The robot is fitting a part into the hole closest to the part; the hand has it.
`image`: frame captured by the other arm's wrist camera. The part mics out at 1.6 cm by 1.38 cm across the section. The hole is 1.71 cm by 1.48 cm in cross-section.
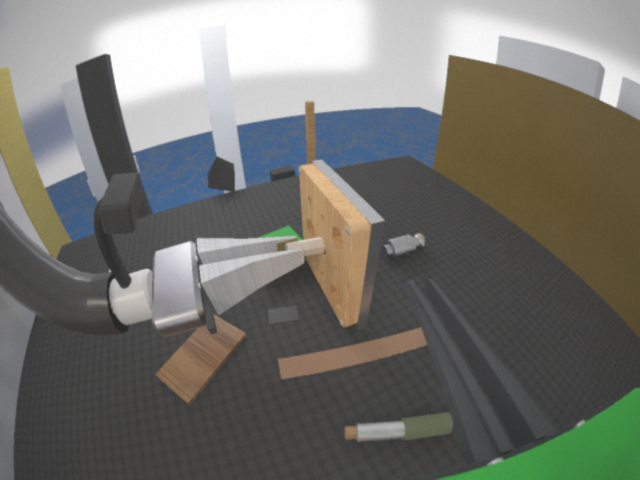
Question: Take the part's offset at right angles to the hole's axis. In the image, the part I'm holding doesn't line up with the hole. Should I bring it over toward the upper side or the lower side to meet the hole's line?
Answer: lower

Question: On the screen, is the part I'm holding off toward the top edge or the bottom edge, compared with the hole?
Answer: top

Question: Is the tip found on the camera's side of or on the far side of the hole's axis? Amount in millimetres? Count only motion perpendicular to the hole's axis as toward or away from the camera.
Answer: Can't tell exactly from this view: somewhere between 9 mm to the camera's side and 6 mm to the far side. I'd look again from closer, or from another side.

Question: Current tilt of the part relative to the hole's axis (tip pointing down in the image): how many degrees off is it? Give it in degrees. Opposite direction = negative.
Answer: 4

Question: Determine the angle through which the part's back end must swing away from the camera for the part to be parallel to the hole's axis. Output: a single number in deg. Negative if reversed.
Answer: 2

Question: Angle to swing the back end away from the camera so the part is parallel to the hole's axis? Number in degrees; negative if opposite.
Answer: 2

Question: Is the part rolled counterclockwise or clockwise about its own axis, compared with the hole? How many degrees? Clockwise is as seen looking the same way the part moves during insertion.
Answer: Can't tell exactly from this view: somewhere between 15° clockwise and 14° counterclockwise. A closer look or another angle would help.
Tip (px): (322, 244)
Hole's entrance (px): (322, 248)
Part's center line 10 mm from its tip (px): (312, 246)
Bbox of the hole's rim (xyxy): [319, 241, 325, 256]
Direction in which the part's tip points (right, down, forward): [0.93, -0.17, 0.31]
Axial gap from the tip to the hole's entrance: 1 mm
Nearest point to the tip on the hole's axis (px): (322, 249)
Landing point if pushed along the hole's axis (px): (322, 244)
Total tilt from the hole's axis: 5°
